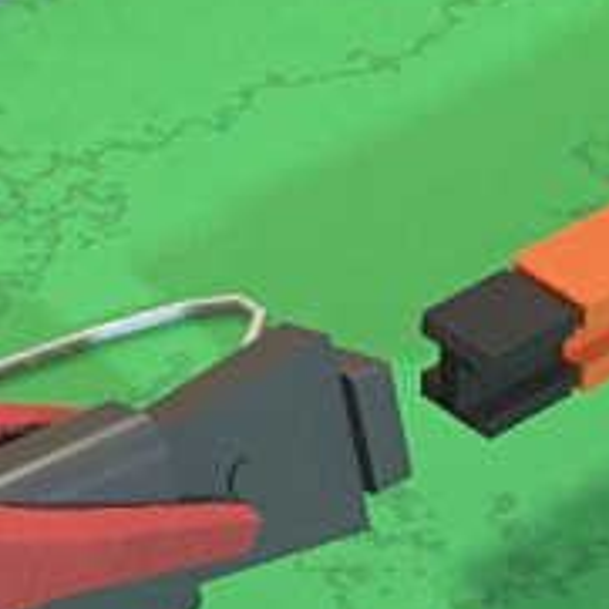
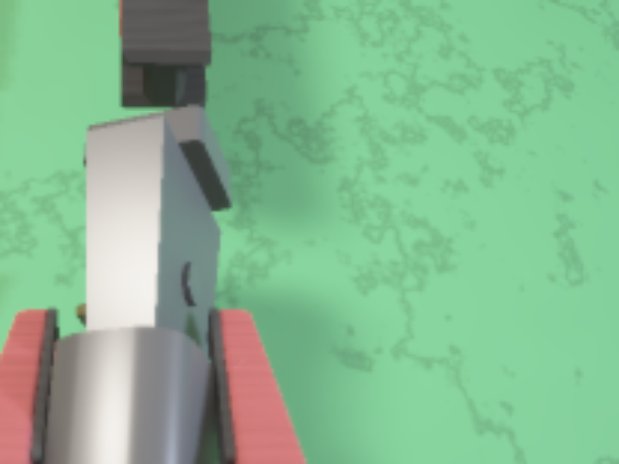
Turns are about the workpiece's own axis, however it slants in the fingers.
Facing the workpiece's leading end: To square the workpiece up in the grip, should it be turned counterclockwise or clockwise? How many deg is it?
Counterclockwise, 20.1 deg
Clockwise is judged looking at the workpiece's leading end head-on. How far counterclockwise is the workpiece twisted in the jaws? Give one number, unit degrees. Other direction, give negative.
-20.1
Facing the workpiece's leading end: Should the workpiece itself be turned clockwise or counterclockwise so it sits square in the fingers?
Counterclockwise
